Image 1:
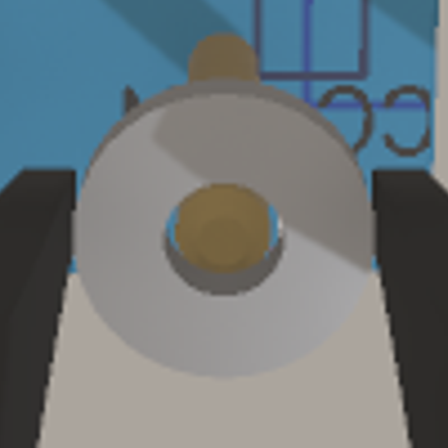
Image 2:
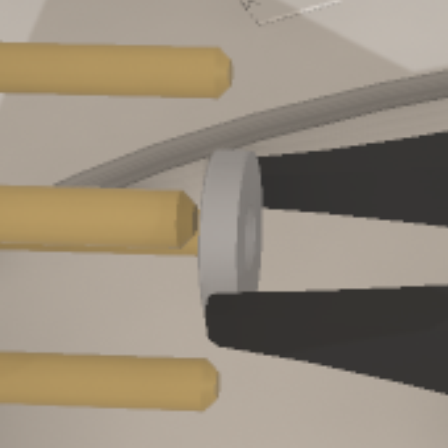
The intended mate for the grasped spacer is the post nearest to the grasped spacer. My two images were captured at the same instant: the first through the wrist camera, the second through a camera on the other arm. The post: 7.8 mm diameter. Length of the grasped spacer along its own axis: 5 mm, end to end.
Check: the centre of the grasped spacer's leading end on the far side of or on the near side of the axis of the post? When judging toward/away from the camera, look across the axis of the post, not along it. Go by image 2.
far side
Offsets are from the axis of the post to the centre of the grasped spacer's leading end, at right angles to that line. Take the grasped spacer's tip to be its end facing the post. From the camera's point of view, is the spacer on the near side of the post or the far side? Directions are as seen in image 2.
The far side.
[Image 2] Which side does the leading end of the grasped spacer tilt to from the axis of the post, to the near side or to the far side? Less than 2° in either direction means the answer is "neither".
neither
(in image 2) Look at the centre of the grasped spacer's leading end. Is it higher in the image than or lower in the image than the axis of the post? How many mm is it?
2.0 mm lower
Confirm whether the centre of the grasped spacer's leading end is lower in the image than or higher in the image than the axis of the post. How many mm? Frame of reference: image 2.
2.0 mm lower
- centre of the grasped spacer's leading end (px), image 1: (224, 218)
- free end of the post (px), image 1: (223, 241)
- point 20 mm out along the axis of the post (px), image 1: (222, 341)
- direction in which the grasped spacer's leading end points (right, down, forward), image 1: [0.00, -0.23, 0.97]
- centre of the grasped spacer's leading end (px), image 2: (213, 235)
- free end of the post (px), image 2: (195, 219)
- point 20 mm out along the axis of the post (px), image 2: (345, 224)
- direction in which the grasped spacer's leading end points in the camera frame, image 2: [-1.00, -0.03, 0.06]
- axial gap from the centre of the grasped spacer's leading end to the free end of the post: 2.2 mm
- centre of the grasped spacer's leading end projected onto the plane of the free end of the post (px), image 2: (197, 235)
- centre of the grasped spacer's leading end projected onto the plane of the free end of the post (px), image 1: (224, 209)
